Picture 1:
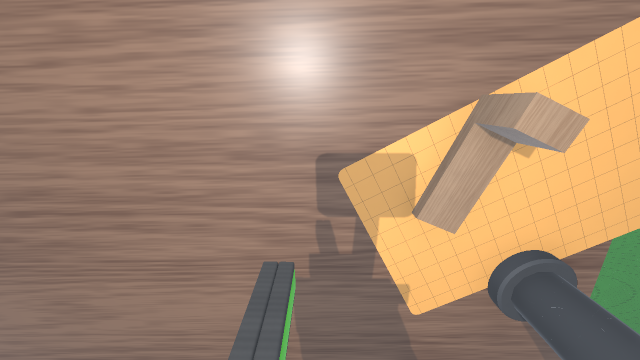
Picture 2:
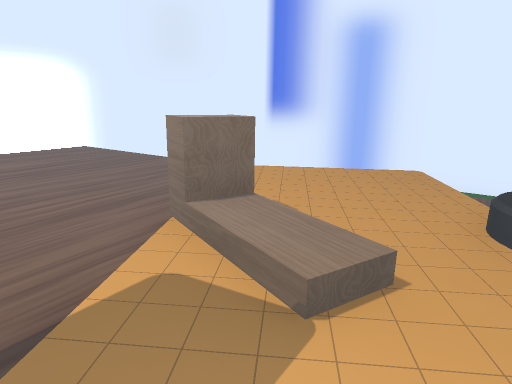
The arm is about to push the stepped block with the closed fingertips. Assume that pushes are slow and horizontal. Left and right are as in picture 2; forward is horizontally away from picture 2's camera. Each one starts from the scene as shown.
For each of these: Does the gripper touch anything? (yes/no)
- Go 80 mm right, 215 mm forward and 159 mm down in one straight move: yes
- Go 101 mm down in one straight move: no
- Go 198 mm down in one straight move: yes
